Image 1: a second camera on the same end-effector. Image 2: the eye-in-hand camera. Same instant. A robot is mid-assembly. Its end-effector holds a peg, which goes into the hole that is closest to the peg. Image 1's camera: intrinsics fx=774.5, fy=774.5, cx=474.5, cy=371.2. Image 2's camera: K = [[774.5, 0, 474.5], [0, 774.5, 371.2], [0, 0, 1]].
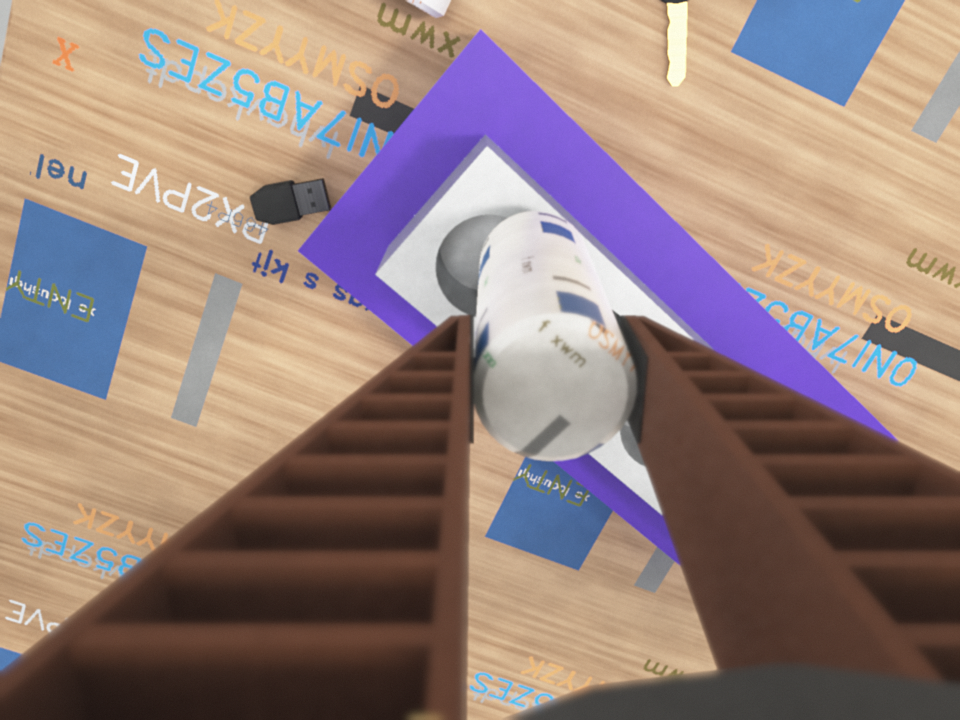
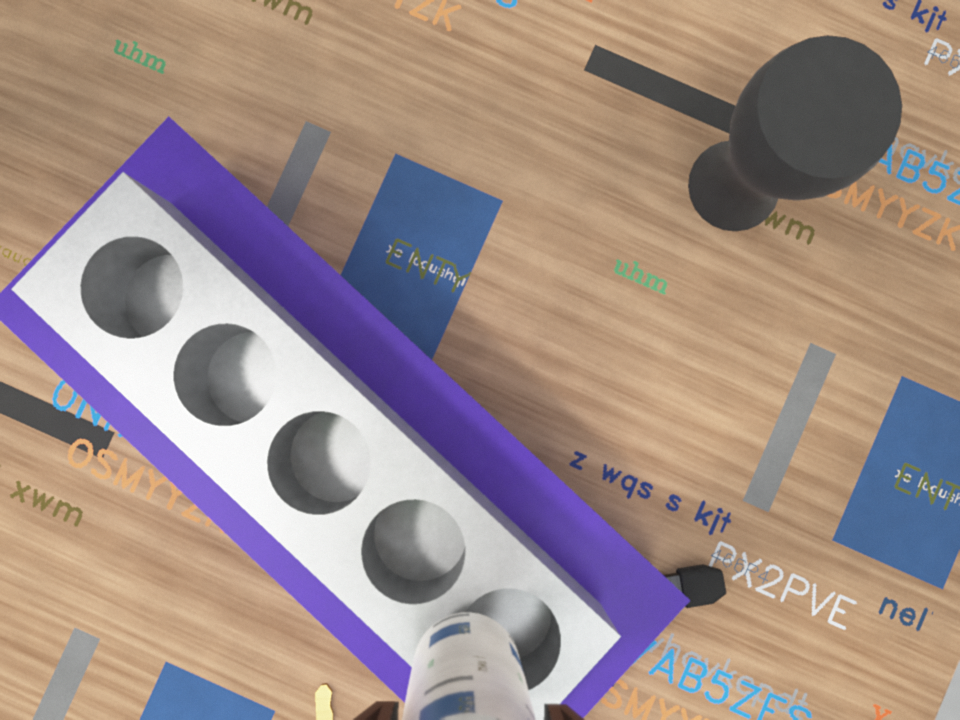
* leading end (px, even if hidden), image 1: (533, 262)
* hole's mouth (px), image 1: (488, 267)
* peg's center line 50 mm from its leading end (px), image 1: (544, 329)
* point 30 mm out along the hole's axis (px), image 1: (490, 298)
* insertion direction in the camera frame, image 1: [0.00, -0.38, 0.93]
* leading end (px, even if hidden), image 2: (466, 664)
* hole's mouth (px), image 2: (508, 641)
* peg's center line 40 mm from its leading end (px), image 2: (468, 717)
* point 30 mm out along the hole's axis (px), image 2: (513, 678)
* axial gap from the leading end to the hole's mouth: 9 mm
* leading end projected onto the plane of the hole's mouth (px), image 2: (466, 653)
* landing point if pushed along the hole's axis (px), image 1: (531, 254)
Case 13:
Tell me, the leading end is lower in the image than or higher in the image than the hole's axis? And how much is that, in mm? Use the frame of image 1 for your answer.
higher, 4 mm
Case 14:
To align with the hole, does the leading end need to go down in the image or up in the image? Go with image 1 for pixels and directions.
down
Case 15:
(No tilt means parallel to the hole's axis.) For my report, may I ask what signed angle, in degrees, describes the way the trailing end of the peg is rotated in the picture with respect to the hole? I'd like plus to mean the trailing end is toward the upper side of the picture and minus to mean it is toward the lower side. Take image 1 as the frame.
-2°
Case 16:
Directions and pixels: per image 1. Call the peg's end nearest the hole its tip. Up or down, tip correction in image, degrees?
Down 2°
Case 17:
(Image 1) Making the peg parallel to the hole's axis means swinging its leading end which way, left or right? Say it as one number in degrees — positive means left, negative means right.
1
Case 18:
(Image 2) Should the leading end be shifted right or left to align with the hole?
right
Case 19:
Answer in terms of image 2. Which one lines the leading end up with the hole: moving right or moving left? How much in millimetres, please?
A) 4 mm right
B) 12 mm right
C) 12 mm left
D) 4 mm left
B
